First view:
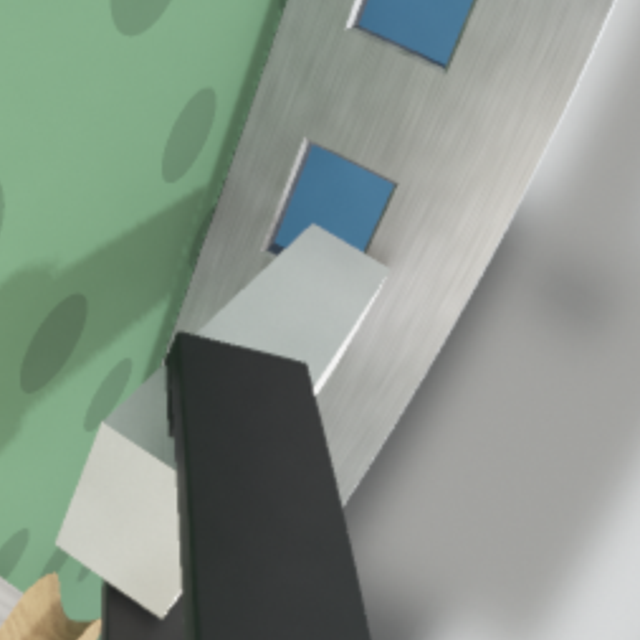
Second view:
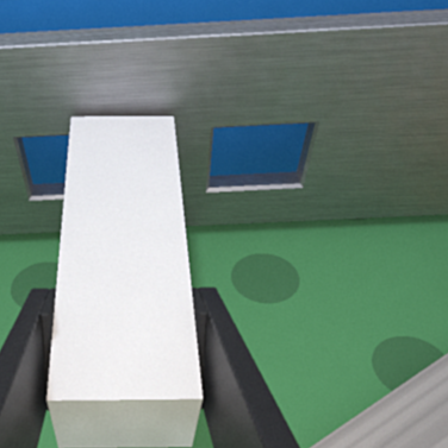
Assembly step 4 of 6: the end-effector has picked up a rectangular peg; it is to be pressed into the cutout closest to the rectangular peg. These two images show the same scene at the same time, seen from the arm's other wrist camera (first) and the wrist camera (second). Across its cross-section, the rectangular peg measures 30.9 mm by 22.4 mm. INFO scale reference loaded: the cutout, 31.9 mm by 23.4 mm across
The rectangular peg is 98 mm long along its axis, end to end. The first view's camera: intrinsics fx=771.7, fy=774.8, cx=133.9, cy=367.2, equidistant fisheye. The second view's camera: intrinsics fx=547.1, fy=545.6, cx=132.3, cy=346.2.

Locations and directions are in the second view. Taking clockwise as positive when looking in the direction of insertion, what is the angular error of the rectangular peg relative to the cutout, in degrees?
3°
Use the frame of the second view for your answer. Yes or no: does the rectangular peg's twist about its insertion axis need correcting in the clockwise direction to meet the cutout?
No
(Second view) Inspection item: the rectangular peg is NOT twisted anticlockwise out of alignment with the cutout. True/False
True
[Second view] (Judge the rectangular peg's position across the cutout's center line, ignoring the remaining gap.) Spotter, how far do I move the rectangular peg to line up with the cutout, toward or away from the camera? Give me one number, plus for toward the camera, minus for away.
-10.2 mm
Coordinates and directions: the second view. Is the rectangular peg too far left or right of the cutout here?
right
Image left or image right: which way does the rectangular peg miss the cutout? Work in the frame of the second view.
Image right
